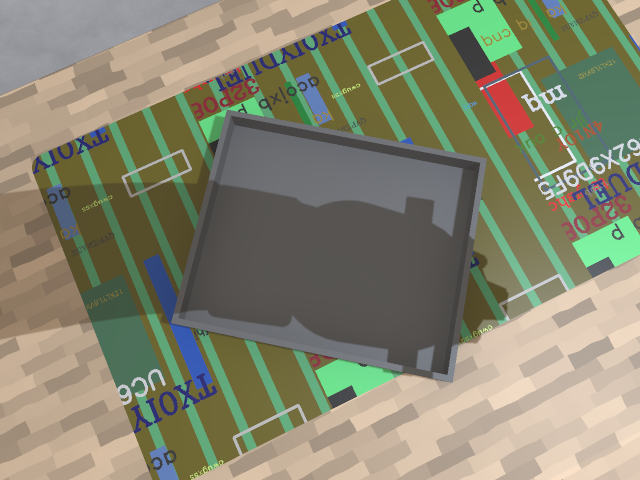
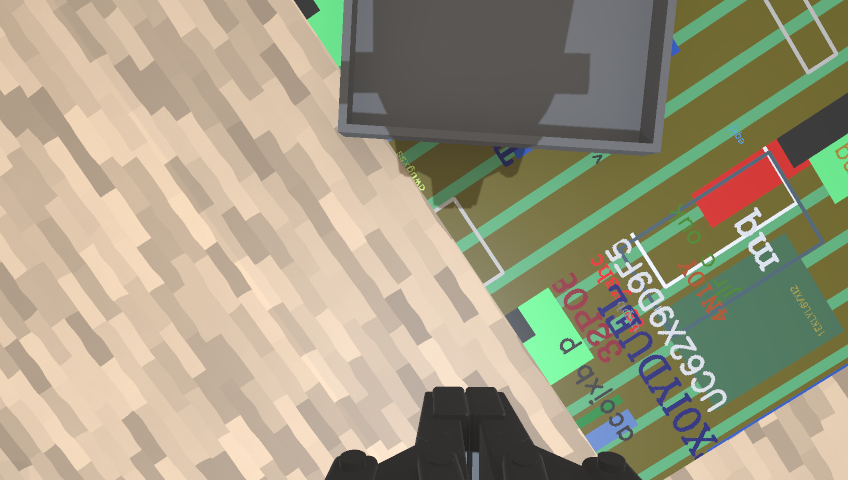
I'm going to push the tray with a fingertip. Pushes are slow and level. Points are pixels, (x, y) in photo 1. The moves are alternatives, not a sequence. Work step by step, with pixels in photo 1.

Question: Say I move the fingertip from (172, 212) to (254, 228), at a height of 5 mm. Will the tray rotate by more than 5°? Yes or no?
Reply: Center of mass: (333, 242)
Looking along the push, its line passes 1 mm right of the center of mass.
That leaves almost no lever to turn it.
Answer: No

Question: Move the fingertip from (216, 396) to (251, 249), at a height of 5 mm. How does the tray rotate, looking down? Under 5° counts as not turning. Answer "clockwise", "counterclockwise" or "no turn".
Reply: Center of mass: (333, 242)
Looking along the push, its line passes 55 mm left of the center of mass.
Pushing on the left turns it clockwise.
Answer: clockwise

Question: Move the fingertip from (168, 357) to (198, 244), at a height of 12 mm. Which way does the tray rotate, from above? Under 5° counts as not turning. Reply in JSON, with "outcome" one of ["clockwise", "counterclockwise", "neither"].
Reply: Center of mass: (333, 242)
Looking along the push, its line passes 91 mm left of the center of mass.
Pushing on the left turns it clockwise.
Answer: {"outcome": "clockwise"}

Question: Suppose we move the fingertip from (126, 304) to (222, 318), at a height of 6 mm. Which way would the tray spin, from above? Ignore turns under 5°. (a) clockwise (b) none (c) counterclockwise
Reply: Center of mass: (333, 242)
Looking along the push, its line passes 63 mm right of the center of mass.
Pushing on the right turns it counterclockwise.
Answer: c

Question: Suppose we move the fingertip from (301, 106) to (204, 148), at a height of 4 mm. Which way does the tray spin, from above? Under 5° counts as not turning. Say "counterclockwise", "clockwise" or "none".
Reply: Center of mass: (333, 242)
Looking along the push, its line passes 104 mm right of the center of mass.
Pushing on the right turns it counterclockwise.
Answer: counterclockwise

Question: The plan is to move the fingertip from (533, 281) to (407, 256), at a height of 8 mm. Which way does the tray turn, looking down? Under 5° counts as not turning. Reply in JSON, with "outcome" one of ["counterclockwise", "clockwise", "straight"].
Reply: Center of mass: (333, 242)
The line of the push goes through the center of mass.
That leaves almost no lever to turn it.
Answer: {"outcome": "straight"}

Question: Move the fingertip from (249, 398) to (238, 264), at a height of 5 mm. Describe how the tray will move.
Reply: Center of mass: (333, 242)
Looking along the push, its line passes 67 mm left of the center of mass.
Pushing on the left turns it clockwise.
Answer: It slides, and turns clockwise by about 20° (seen from above).

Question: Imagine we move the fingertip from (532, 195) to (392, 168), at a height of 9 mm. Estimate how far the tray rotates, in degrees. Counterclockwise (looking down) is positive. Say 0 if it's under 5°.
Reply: Center of mass: (333, 242)
Looking along the push, its line passes 61 mm right of the center of mass.
Pushing on the right turns it counterclockwise.
Answer: 21
